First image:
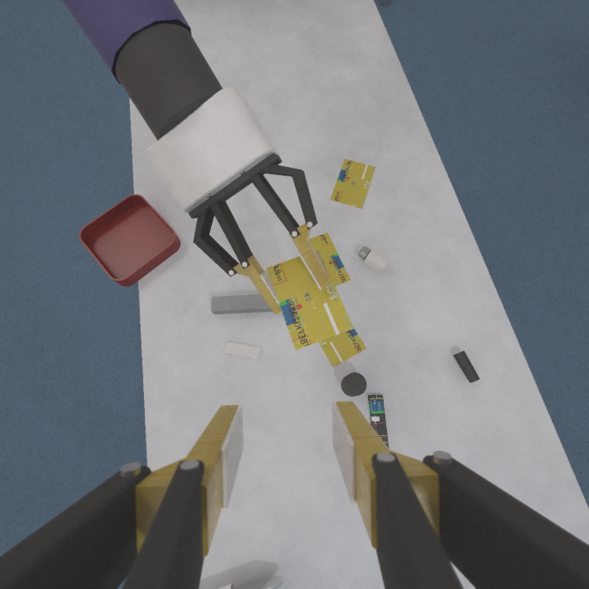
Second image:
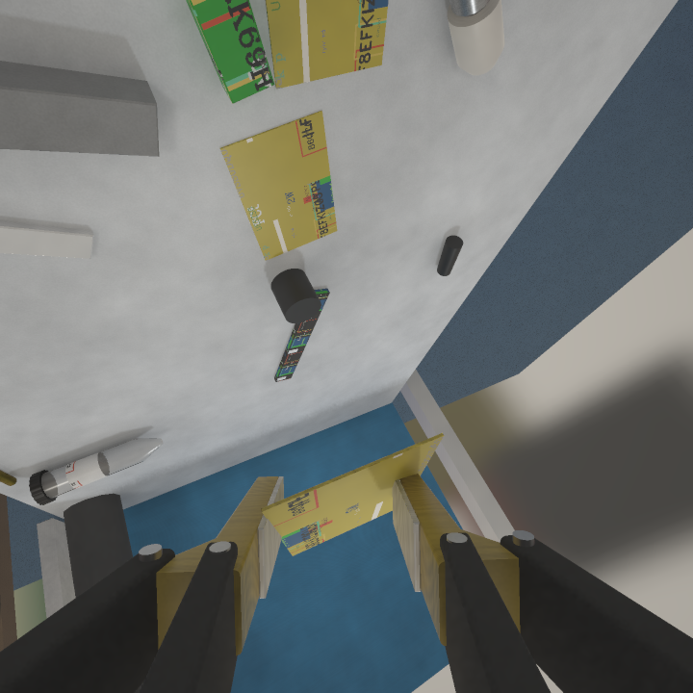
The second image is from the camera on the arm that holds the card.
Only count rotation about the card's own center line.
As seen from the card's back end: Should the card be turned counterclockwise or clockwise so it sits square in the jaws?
Clockwise
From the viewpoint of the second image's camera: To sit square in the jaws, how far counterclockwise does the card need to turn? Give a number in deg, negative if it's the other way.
-21
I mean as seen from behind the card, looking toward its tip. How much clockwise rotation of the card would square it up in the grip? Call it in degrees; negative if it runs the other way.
21
